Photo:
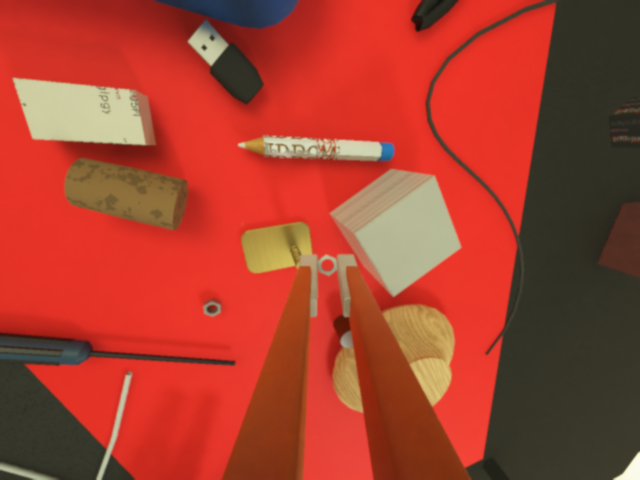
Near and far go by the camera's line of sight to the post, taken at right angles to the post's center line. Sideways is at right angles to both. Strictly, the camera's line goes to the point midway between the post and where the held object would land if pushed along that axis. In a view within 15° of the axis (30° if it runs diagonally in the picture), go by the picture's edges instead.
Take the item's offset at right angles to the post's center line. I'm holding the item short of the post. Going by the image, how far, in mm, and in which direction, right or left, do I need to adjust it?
12.7 mm, left
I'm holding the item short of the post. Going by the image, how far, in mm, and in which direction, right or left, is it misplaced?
12.7 mm, right
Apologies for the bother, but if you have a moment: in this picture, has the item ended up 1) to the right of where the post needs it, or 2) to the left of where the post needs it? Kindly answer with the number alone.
1
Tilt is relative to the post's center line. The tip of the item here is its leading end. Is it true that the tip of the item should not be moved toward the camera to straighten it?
No
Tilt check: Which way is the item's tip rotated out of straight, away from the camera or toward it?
The tip is rotated 26° away from the camera.
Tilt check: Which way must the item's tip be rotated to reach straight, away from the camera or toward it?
The tip must be rotated 26° toward the camera.
